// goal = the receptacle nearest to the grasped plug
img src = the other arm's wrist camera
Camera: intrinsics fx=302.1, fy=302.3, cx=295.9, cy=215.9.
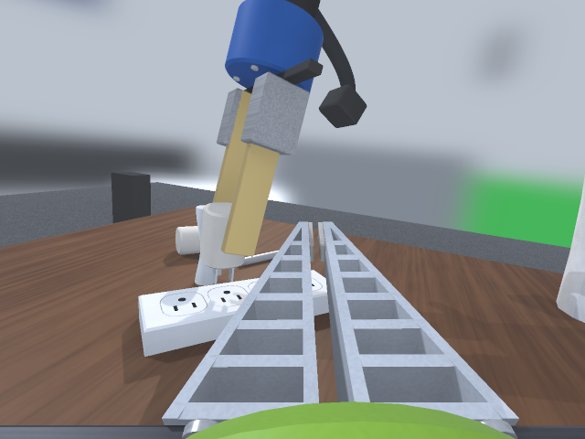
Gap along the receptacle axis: 13.7 mm
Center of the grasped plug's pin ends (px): [220, 278]
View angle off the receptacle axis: 62.3°
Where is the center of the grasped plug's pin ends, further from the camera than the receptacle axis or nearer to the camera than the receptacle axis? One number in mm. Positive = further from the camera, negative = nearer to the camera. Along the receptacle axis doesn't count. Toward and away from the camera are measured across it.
2.4
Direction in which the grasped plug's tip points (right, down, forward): [-0.15, 0.95, 0.29]
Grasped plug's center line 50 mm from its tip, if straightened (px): [223, 216]
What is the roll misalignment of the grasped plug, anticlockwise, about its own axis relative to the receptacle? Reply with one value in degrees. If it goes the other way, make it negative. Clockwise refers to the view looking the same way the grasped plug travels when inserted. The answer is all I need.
0.4
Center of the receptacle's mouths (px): [229, 295]
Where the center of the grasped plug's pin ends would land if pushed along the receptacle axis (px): [219, 294]
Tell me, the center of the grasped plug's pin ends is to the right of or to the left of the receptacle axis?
Left
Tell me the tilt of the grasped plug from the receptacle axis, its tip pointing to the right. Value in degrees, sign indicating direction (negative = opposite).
-2.3
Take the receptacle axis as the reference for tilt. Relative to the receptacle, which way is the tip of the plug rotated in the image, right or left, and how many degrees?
Left, 2.3 degrees
